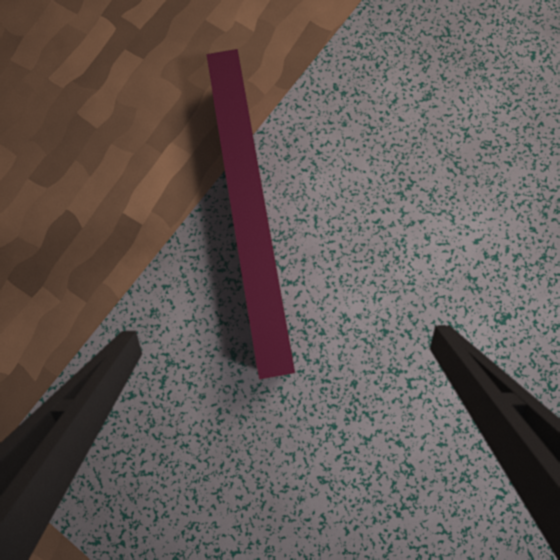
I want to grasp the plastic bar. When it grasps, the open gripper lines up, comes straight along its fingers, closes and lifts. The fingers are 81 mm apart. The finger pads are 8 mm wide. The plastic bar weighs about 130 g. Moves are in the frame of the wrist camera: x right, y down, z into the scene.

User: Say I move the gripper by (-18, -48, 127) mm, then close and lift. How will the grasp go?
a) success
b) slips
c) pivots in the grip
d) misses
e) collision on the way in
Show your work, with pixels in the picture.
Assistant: Open fingertips: (194, 234) and (315, 231)
Their height above the table: 11 mm
Way in: clear.
The fingers overlap it by 27 mm from their tips.
Width at the pads: 24 mm
Once gripped, the pads press on it about 10° from head-on.
Weight: about 130 g
Center of mass: (250, 210)
The pads can hold that.
Answer: a
